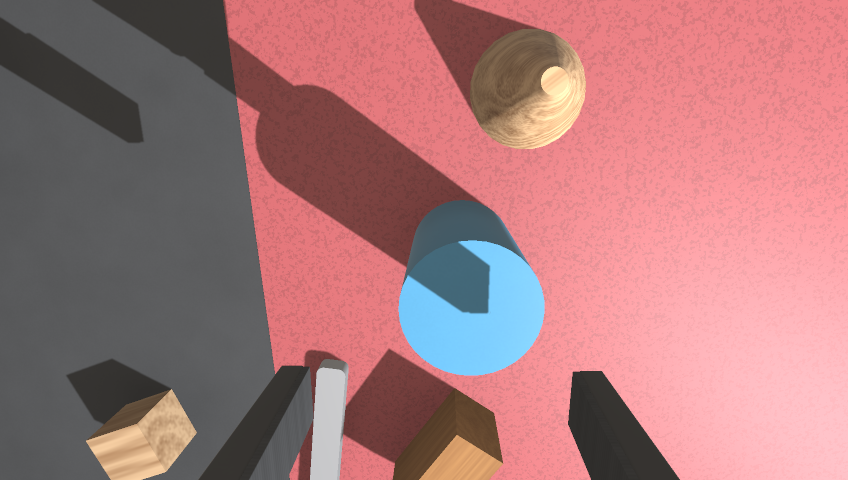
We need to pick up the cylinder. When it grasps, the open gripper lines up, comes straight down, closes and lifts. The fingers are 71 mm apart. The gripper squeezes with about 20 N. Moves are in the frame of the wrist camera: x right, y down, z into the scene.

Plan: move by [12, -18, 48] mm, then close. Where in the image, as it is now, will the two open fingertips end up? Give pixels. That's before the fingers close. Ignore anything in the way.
[374, 302] and [560, 304]

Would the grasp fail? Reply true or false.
false

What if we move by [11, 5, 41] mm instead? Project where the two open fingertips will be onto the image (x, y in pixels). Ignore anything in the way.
[368, 369] and [562, 372]

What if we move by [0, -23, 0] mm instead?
[312, 311] and [569, 314]
